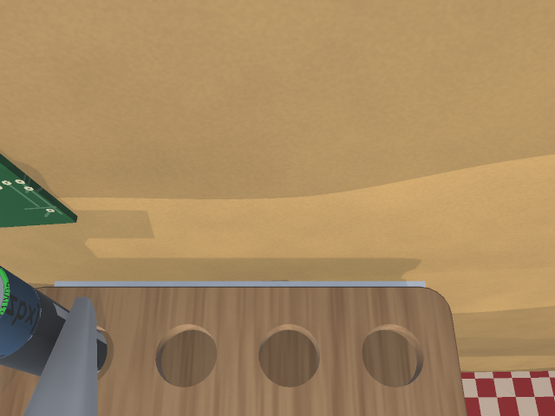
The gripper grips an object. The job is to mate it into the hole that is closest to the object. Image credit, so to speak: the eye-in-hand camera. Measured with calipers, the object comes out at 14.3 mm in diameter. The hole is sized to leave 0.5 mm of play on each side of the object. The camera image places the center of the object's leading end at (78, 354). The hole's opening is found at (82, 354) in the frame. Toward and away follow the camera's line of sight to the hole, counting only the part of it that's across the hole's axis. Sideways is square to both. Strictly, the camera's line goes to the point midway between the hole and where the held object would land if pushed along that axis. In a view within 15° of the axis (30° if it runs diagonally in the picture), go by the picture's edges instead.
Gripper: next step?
It's lined up and straight, so slide it straight in.
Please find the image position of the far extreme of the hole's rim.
(57, 342)
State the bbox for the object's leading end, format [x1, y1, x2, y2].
[48, 325, 107, 384]
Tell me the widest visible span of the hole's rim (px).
68
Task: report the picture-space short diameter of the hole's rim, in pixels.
57
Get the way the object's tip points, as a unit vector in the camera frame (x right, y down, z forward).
[0.00, 0.43, 0.90]
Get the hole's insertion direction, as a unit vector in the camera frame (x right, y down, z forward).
[0.00, 0.43, 0.90]
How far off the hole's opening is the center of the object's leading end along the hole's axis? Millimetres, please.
2 mm
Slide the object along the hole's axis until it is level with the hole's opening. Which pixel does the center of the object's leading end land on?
(81, 355)
